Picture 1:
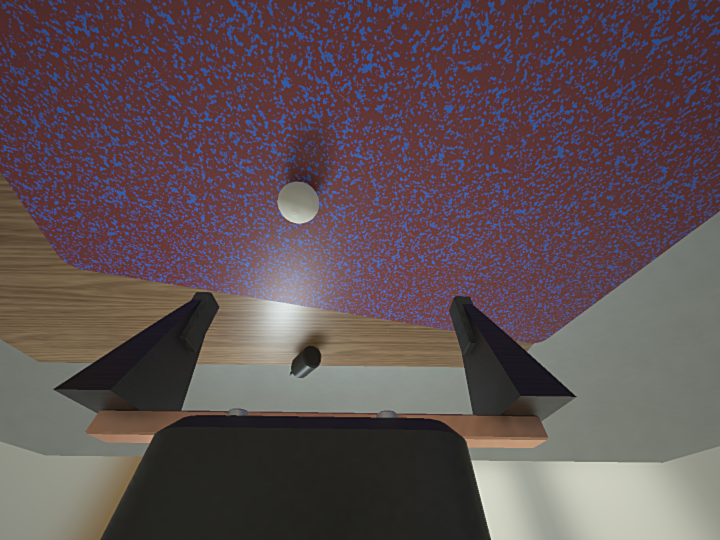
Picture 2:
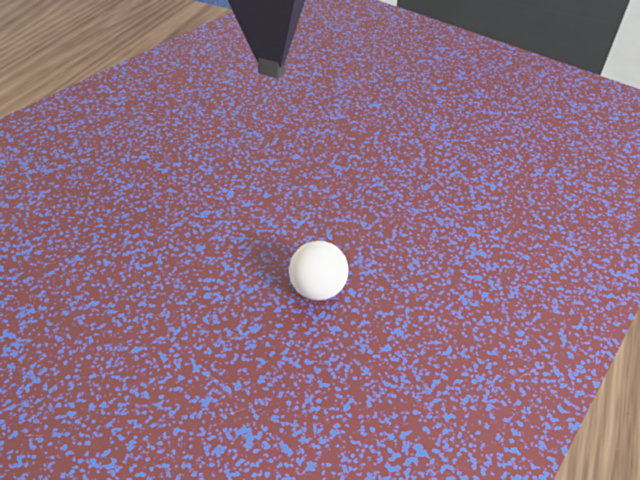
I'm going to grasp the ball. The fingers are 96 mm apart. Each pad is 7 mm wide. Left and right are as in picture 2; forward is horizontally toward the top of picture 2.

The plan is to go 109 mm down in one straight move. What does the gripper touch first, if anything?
Nothing
